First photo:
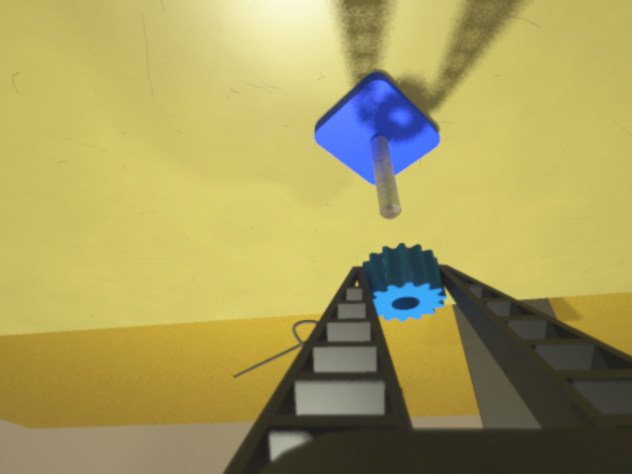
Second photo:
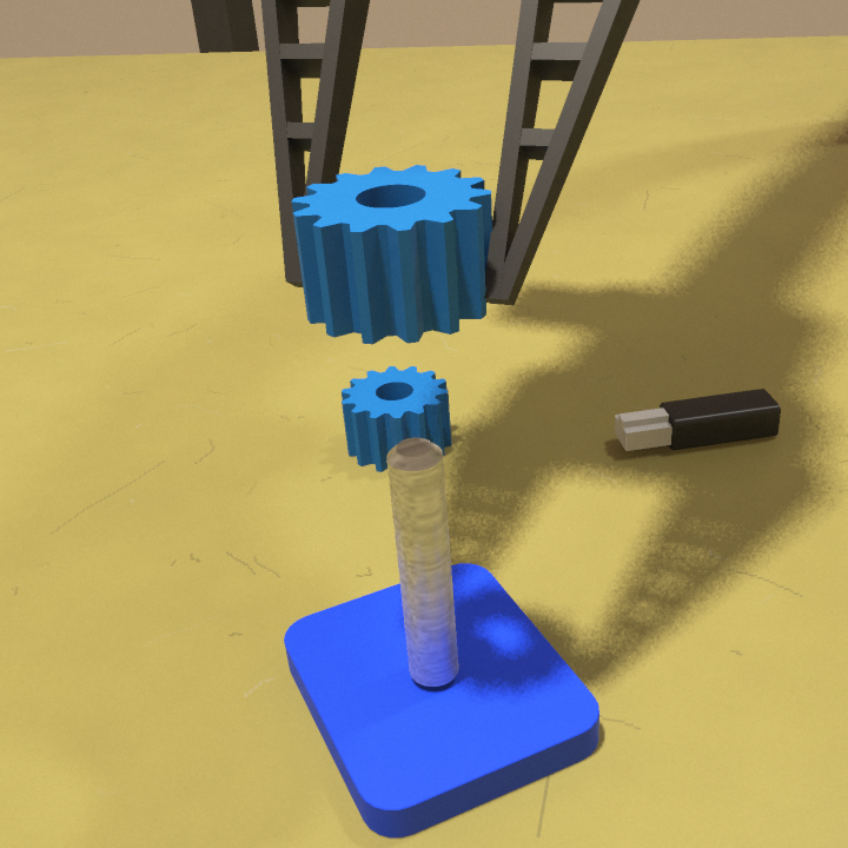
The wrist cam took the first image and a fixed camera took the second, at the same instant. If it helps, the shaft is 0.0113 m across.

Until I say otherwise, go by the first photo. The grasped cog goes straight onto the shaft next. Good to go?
Yes. It's lined up and straight, so push it straight on.
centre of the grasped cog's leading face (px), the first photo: [399, 265]
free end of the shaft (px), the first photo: [390, 214]
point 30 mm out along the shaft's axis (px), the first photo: [398, 262]
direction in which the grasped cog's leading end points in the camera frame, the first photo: [0.00, -0.77, 0.64]
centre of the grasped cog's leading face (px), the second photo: [399, 301]
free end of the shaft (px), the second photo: [414, 447]
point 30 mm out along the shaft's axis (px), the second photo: [401, 309]
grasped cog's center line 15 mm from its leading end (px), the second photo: [393, 223]
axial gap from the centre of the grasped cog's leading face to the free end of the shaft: 31.6 mm
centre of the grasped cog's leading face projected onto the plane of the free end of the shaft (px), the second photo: [413, 447]
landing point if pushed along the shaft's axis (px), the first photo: [390, 214]
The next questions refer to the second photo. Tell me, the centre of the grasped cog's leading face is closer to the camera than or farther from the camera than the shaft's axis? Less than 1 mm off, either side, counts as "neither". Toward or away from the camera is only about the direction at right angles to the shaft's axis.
neither
